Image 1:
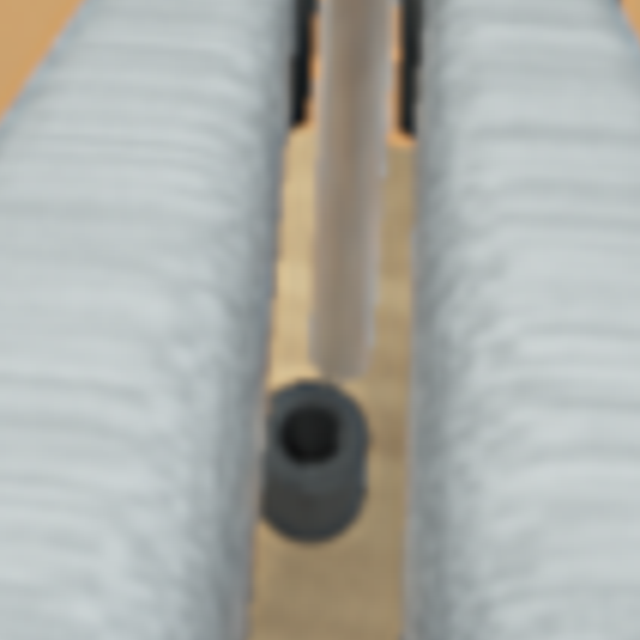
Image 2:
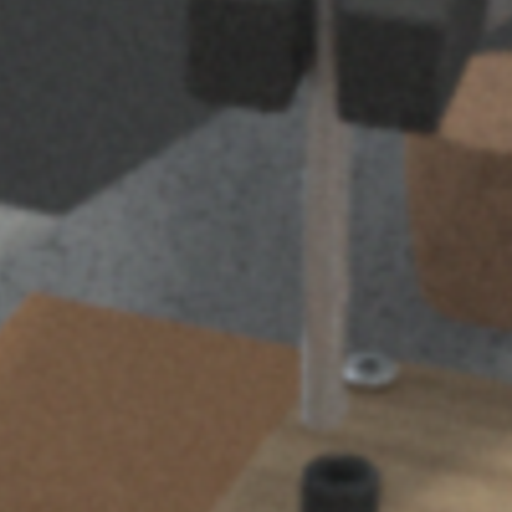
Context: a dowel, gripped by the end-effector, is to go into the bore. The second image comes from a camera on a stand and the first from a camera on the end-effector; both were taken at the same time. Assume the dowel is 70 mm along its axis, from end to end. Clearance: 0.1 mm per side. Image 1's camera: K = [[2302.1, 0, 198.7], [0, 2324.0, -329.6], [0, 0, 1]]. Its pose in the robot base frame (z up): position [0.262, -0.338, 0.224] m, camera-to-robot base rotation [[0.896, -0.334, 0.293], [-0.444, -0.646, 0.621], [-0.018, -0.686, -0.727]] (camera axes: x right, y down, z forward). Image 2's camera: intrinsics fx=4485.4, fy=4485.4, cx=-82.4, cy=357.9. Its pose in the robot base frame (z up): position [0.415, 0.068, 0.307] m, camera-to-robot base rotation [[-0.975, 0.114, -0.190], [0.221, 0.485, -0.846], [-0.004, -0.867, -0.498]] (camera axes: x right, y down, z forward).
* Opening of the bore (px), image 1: (310, 431)
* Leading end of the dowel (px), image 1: (340, 354)
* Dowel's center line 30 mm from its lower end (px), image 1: (357, 37)
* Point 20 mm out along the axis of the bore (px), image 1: (316, 274)
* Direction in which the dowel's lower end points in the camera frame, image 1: [0.01, 0.75, 0.66]
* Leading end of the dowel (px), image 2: (322, 417)
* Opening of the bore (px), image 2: (341, 470)
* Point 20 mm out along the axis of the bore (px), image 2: (350, 288)
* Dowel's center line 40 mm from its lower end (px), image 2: (330, 56)
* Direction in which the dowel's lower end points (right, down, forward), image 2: [0.04, 0.82, 0.58]
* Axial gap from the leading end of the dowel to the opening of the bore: 6.8 mm
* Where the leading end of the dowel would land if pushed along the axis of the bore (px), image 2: (320, 478)
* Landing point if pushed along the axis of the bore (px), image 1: (337, 404)

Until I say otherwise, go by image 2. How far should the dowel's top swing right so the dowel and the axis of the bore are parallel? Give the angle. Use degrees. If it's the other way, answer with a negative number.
1

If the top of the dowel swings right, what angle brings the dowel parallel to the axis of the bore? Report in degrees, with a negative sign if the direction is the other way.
1

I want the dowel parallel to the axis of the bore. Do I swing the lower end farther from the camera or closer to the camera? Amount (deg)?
Closer, 6°

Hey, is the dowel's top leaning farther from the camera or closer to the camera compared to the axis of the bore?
Closer

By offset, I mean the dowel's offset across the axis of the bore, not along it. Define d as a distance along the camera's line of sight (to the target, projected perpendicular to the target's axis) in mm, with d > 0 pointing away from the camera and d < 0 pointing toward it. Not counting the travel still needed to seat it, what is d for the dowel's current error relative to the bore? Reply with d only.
-1.6

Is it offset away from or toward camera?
Toward

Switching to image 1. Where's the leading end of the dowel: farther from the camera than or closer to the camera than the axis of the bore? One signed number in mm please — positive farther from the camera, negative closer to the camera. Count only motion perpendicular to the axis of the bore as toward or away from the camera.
1.9

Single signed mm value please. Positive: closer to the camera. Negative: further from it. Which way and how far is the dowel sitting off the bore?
-1.9
